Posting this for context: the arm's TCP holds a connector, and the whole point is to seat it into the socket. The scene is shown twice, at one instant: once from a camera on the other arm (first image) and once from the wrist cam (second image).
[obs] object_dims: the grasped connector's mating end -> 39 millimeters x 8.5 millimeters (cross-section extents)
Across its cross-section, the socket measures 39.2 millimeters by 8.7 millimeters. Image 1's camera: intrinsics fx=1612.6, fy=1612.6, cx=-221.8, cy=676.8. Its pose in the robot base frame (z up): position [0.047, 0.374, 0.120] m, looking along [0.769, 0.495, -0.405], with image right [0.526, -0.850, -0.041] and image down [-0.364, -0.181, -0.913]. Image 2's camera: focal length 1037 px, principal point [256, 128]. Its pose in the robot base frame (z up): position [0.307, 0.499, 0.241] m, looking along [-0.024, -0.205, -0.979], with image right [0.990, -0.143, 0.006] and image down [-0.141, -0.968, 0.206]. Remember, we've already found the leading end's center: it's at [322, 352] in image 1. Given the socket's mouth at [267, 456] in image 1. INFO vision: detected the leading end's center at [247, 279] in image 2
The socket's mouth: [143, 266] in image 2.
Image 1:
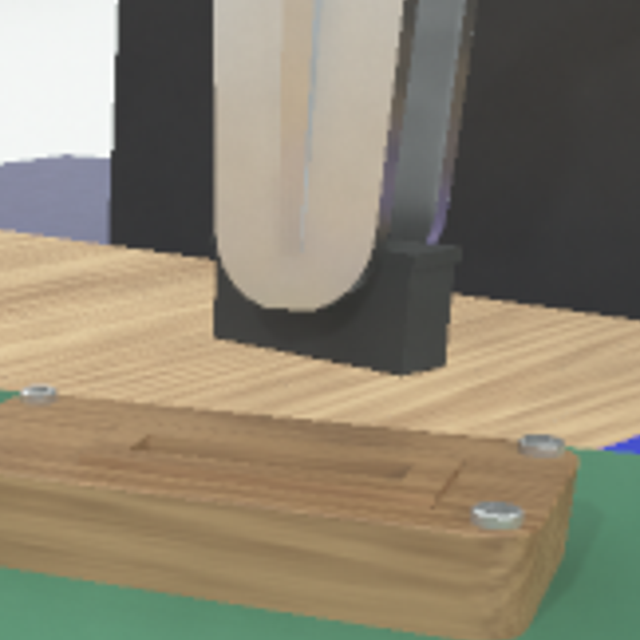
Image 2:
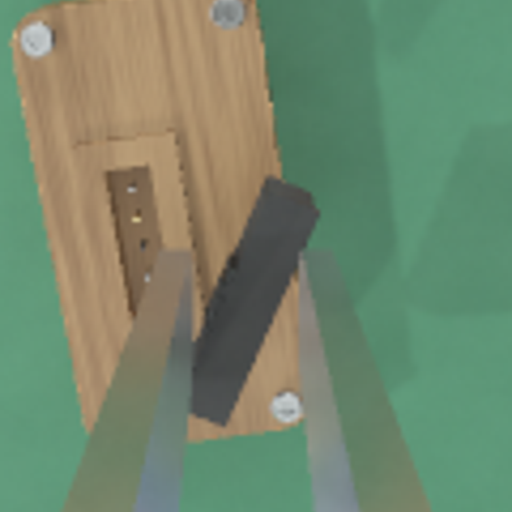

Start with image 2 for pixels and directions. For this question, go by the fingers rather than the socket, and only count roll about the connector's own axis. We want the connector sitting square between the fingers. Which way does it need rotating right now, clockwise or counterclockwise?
It needs rotating counterclockwise, by 23°.
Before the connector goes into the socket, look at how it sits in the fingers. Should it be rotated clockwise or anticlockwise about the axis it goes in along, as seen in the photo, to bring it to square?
It should be rotated anticlockwise.
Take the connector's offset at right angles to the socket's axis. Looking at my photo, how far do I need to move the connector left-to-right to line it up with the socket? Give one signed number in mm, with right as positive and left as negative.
-19.4 mm
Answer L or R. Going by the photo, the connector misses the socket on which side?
R
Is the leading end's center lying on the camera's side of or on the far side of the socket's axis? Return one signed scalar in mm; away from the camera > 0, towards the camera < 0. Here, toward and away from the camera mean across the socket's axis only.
-4.4
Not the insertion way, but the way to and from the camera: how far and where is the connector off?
4.4 mm too close to the camera
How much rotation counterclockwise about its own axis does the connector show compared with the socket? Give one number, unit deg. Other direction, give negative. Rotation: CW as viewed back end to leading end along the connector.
-31
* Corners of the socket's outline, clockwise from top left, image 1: [127, 449], [148, 434], [415, 464], [401, 480]
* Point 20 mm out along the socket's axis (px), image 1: [279, 318]
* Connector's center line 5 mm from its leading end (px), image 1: [324, 319]
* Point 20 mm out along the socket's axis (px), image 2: [132, 305]
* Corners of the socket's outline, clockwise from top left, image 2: [103, 171], [149, 164], [182, 357], [138, 363]
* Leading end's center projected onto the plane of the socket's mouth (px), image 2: [247, 259]
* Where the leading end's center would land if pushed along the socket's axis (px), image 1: [315, 424]
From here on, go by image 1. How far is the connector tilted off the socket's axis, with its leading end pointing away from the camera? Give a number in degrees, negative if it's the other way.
-1
